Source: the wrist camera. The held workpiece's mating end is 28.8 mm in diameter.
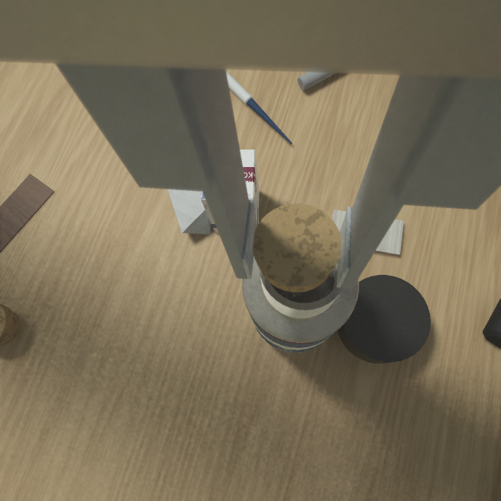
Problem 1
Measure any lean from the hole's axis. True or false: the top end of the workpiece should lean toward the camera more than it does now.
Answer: True

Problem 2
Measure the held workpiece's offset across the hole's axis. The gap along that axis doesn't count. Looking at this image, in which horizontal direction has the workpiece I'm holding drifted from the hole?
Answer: To the left.

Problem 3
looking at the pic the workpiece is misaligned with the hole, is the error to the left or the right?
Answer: to the left
